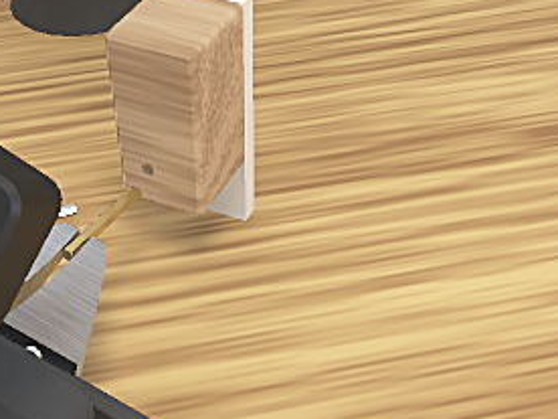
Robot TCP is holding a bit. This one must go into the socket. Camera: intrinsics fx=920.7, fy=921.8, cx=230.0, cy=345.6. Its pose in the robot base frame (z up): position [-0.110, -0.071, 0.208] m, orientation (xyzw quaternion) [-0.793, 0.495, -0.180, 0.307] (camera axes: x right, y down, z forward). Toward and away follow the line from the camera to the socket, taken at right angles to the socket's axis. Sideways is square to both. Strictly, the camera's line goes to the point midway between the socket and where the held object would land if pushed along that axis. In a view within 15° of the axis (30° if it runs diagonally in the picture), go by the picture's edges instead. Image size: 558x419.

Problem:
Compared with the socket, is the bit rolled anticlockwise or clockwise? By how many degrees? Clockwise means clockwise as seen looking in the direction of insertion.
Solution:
Can't tell exactly from this view: probably between 43° clockwise and 7° anticlockwise. I'd look again from closer, or from another side.
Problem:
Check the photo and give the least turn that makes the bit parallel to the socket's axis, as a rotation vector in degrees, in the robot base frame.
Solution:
[0, -8, -1]
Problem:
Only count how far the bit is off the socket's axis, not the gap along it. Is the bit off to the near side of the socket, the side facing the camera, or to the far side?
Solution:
far
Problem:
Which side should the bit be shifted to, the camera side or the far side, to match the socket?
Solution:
The camera side, 3.1 mm.
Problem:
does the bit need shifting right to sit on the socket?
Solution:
no
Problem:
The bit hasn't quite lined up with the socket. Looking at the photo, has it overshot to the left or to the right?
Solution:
It has overshot to the right.
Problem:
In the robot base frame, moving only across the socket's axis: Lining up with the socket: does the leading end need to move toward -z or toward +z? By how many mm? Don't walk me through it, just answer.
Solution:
3.7 mm +z
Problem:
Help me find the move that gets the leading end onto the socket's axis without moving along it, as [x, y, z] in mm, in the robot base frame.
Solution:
[0.0, -0.1, 3.7]
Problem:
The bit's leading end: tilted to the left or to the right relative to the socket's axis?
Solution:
Right
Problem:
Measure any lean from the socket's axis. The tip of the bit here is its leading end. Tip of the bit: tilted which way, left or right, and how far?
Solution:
4° to the right
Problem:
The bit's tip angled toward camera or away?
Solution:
away
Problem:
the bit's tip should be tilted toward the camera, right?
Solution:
yes
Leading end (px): (136, 191)
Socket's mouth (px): (147, 169)
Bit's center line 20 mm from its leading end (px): (106, 218)
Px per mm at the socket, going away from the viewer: 1.9
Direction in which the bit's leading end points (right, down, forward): [0.43, -0.58, 0.69]
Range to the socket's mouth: 33.6 cm
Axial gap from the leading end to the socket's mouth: 8.6 mm
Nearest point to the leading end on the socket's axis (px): (135, 183)
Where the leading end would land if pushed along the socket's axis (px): (148, 177)
